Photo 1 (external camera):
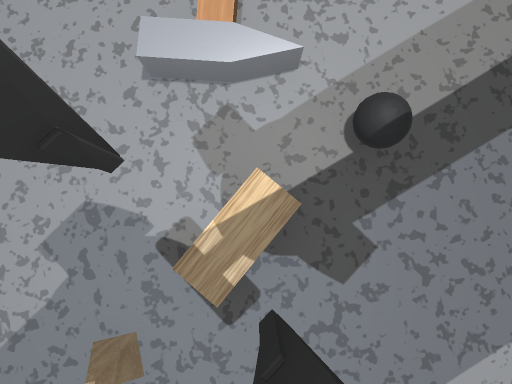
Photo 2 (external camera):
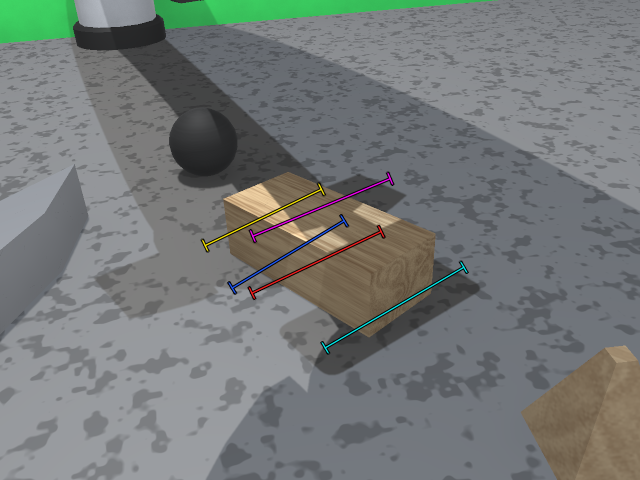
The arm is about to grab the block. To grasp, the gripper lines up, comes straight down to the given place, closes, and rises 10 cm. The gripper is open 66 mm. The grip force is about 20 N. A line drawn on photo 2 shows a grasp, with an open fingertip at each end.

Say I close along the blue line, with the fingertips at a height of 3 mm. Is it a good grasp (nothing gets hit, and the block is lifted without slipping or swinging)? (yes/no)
yes
